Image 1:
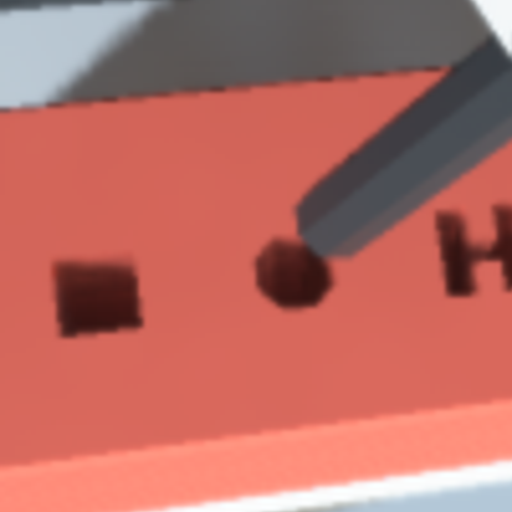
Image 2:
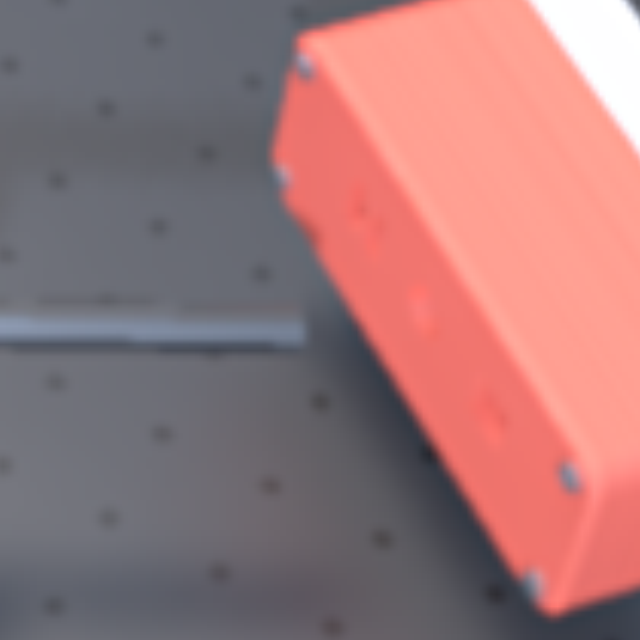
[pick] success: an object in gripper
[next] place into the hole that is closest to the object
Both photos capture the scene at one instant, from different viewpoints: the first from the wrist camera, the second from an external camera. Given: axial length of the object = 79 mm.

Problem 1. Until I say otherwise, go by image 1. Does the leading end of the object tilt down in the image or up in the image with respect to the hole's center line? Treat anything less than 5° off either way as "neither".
neither
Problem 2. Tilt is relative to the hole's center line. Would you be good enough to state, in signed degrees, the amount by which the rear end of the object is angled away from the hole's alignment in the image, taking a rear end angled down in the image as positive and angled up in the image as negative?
-4°
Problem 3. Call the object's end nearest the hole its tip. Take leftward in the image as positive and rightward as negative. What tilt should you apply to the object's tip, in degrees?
-21°
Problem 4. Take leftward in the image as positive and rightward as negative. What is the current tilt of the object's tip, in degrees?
21°
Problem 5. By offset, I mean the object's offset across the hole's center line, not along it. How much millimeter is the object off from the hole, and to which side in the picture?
3.3 mm to the right
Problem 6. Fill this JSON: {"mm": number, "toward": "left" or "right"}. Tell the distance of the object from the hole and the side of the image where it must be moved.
{"mm": 3.3, "toward": "left"}
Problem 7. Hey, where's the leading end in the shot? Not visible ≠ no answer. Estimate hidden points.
(331, 221)
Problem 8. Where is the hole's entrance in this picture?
(295, 271)
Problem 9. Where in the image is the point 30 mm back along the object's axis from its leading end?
(462, 119)
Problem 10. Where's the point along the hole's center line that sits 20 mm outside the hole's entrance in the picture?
(298, 221)
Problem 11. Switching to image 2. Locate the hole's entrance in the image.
(425, 313)
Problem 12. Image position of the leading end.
(299, 330)
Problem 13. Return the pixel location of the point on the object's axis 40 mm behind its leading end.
(60, 325)
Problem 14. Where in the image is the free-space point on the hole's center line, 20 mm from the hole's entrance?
(318, 345)
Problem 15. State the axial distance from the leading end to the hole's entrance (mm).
22.0 mm
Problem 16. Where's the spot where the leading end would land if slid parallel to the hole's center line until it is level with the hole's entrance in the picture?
(416, 295)
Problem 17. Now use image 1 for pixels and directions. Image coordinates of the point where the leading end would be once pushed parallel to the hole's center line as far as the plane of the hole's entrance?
(325, 276)
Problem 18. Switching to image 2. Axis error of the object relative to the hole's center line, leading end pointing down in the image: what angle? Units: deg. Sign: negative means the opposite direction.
+18
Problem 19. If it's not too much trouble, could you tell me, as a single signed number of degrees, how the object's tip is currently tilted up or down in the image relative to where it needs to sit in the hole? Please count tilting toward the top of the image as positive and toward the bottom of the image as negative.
-18°
